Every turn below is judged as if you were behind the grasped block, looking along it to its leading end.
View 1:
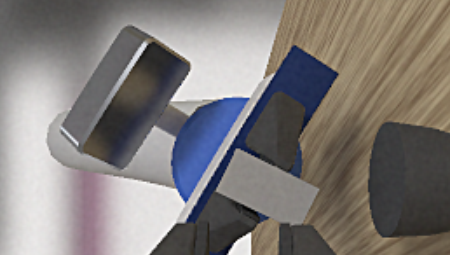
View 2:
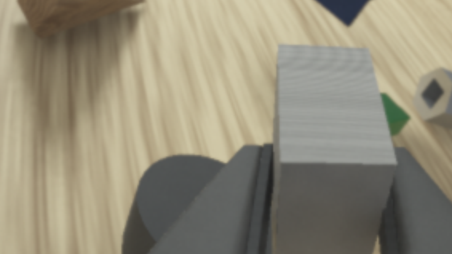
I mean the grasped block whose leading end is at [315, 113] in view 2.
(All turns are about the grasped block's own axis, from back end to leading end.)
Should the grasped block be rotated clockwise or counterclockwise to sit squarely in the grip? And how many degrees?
Counterclockwise, 5°
